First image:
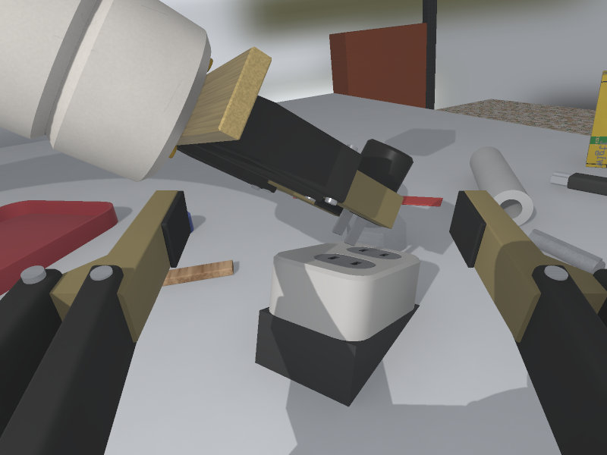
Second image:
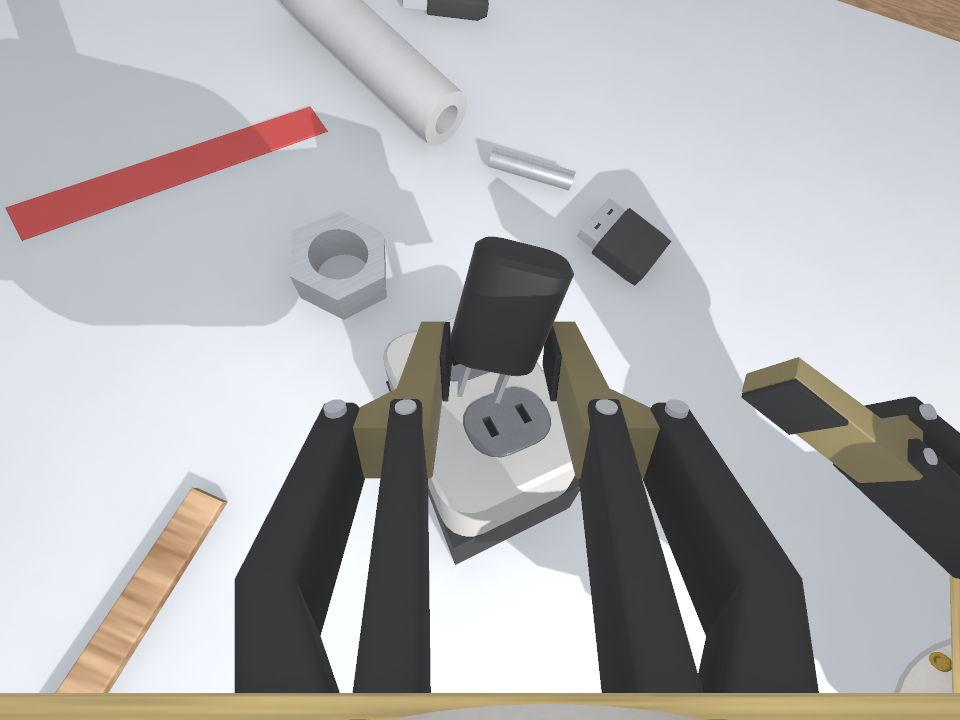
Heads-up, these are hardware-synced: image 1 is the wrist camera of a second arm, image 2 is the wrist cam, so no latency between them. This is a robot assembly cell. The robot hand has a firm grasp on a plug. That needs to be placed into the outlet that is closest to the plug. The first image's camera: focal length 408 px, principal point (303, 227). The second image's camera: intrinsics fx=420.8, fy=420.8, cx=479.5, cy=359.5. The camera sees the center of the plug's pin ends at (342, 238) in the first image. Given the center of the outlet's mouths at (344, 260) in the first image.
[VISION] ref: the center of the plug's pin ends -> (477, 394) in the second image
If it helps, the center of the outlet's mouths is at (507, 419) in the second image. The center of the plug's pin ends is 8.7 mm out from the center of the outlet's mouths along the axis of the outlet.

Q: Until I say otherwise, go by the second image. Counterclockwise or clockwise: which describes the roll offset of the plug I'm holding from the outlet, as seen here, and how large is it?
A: Clockwise, 25°.

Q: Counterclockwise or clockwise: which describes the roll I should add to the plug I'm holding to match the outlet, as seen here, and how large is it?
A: Counterclockwise, 25°.

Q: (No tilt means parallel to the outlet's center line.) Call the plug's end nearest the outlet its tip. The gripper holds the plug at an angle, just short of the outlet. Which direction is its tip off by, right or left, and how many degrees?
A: Left, 12 degrees

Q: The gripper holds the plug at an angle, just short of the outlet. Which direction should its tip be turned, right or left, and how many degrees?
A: Right, 12 degrees

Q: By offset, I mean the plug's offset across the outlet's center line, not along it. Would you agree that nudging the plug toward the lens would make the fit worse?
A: No

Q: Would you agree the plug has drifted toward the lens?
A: No

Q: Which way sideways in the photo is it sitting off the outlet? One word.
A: left

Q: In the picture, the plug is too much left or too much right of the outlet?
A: Too much left

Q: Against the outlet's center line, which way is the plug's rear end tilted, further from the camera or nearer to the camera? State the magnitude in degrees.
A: 18° further
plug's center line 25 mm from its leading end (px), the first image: (365, 195)
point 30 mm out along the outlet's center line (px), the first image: (351, 199)
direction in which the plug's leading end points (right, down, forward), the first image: [-0.45, 0.87, 0.20]
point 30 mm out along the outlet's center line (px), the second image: (514, 369)
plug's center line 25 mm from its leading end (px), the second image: (499, 333)
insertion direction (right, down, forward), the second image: [-0.02, 0.60, 0.80]
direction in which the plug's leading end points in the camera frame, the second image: [-0.26, 0.78, 0.57]
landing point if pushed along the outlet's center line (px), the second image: (477, 407)
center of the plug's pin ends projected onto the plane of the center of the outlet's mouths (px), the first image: (340, 255)

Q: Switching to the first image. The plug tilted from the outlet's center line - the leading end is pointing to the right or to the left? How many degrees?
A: 22° left

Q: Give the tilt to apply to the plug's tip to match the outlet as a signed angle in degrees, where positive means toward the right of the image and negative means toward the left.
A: +22°
